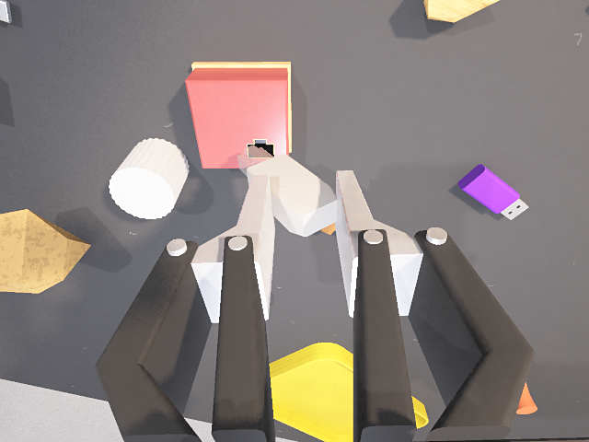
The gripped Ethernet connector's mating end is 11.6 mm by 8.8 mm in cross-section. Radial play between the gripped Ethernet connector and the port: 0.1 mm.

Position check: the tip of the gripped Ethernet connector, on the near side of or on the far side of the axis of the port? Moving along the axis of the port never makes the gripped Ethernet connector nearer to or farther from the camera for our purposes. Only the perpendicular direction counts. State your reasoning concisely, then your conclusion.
Tip at (250, 158), port at (260, 151)
Gap along the axis ≈ 10.9 mm
Pushed straight in, it lands at (252, 146)
Its miss has a component of 3.1 px to the near side
Scale that way ≈ 1.97 px/mm
Offset = 3.1 / 1.97 = 1.6 mm
So: near side
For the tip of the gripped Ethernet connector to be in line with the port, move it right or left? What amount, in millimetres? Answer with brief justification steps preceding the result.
Tip at (250, 158), port at (260, 151)
Gap along the axis ≈ 10.9 mm
Pushed straight in, it lands at (252, 146)
Its miss has a component of 9.2 px left
Scale that way ≈ 2.21 px/mm
Offset = 9.2 / 2.21 = 4.2 mm
So: right, 4.2 mm
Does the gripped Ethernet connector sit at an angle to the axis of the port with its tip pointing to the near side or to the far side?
far side
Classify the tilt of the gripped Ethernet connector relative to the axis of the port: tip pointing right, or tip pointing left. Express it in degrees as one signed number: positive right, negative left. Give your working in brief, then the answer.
Tip at (250, 158)
50 mm back along its center line: (320, 217)
If it were straight, that would be at (234, 235)
The difference has a component of 82.6 px right
At about 3.06 px/mm, that's 82.6 / 3.06 = 27.0 mm
Its back end leans asin(27.0 / 50) = 33° that way, so its tip points left
So: -33
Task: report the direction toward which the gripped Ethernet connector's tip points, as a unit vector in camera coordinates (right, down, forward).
[-0.56, -0.52, 0.65]
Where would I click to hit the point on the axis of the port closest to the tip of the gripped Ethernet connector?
(259, 163)
